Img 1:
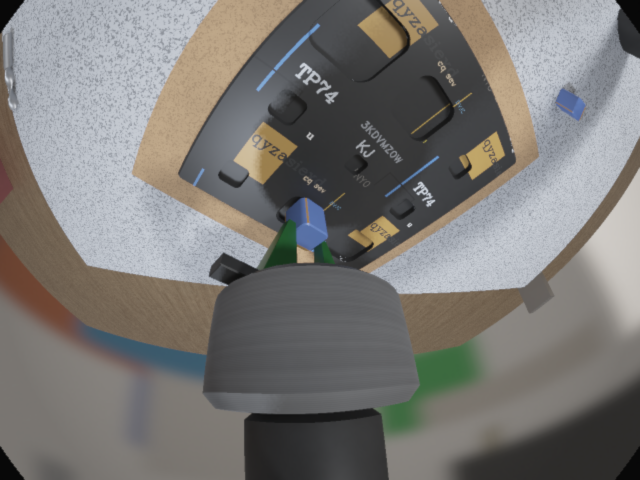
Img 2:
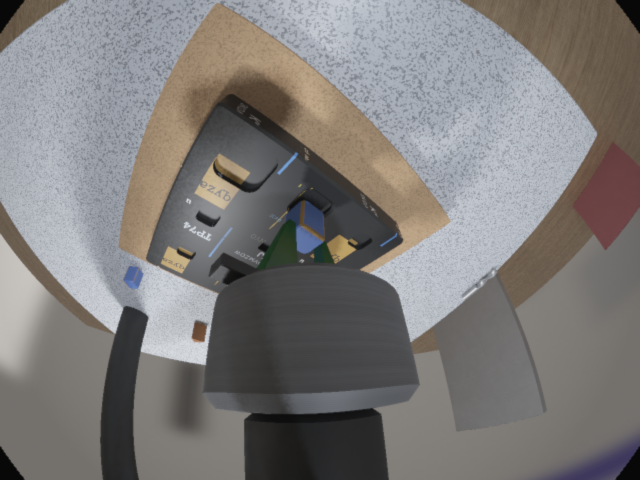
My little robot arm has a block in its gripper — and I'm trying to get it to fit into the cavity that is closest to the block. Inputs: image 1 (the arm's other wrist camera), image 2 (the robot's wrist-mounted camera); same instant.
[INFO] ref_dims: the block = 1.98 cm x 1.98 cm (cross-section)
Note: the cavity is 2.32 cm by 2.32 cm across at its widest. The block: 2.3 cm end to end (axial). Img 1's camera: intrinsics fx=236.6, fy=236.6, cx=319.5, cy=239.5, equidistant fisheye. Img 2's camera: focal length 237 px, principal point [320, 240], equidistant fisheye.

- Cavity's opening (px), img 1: [299, 215]
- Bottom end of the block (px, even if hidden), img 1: [304, 211]
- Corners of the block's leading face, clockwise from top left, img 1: [284, 213], [303, 196], [324, 210], [305, 225]
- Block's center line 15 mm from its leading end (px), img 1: [306, 228]
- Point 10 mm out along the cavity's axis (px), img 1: [299, 225]
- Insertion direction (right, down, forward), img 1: [-0.06, -0.74, 0.67]
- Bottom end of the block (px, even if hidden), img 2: [304, 215]
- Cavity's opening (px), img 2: [310, 208]
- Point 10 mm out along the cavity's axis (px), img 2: [311, 218]
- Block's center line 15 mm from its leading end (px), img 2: [304, 230]
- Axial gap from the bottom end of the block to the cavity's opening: 1.6 mm
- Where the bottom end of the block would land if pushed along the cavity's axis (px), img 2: [304, 213]
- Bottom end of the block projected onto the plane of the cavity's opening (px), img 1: [304, 210]
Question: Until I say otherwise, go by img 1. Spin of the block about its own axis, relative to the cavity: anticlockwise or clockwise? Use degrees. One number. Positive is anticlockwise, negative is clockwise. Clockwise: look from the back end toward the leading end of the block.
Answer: -2
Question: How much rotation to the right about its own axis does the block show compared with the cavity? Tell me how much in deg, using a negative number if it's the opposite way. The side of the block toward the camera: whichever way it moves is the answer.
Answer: 2
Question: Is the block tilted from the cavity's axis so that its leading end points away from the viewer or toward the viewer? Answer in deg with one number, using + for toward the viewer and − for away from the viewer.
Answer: 2
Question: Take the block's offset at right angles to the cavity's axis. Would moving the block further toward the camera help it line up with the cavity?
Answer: No
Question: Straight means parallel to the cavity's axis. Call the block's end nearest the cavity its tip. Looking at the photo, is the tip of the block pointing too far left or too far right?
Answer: It's pointing too far left.
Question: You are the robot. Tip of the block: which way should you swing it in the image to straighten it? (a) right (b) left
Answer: a
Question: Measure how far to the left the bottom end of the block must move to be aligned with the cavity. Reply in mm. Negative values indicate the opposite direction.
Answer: 3.7
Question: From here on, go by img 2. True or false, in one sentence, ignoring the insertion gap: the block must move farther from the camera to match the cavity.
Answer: False, it must not move farther from the camera.
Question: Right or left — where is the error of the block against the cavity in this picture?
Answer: Left
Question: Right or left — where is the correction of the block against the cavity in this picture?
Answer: Right
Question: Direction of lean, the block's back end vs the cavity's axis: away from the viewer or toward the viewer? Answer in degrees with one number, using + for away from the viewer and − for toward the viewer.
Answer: -2
